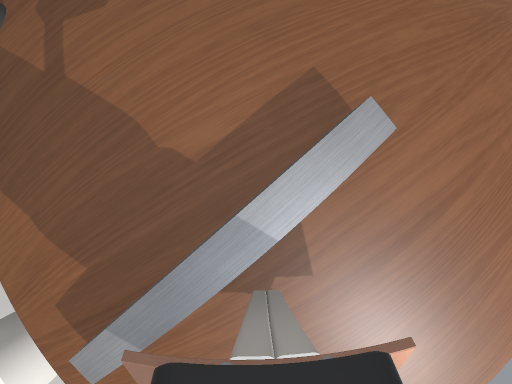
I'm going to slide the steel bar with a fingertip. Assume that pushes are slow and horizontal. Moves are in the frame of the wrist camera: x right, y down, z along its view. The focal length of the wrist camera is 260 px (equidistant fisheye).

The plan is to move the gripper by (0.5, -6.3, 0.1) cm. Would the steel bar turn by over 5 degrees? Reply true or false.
true
